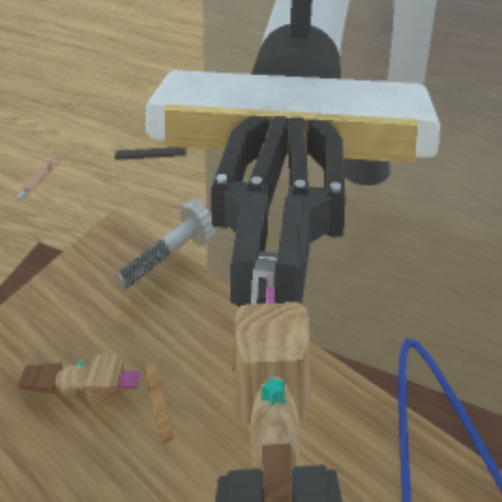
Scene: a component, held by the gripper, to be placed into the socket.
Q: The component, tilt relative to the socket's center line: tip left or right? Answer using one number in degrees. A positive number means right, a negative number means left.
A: -11
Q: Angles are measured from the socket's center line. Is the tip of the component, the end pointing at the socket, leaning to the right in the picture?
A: No
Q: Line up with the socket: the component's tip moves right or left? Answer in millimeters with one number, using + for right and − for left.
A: -2.9
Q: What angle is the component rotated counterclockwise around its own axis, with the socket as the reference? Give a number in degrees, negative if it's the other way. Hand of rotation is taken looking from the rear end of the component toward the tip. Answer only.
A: 4
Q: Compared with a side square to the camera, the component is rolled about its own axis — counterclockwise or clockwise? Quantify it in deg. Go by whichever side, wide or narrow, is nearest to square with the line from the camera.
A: 1° clockwise
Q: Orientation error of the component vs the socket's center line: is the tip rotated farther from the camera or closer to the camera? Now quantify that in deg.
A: 14° closer
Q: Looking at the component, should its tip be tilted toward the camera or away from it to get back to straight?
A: away
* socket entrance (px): [262, 295]
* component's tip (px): [270, 300]
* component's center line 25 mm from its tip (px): [272, 363]
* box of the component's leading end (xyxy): [266, 286, 273, 314]
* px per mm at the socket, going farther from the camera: 3.5
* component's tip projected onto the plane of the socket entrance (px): [271, 296]
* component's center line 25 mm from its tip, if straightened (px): [261, 333]
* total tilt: 18°
